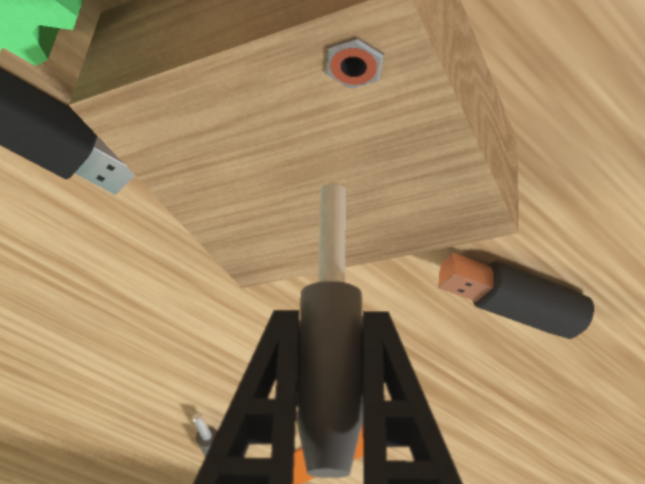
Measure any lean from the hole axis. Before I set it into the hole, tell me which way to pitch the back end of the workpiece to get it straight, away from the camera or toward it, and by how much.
Toward the camera by 8.9°

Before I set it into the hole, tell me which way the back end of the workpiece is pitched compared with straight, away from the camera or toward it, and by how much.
Away from the camera by 8.9°

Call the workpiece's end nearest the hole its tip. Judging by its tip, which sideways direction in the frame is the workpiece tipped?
Left

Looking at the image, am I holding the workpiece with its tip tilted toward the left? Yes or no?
Yes

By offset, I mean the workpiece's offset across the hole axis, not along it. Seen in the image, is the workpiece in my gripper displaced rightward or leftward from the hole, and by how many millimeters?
Leftward, 1.0 mm

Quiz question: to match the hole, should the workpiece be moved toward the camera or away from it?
Toward it
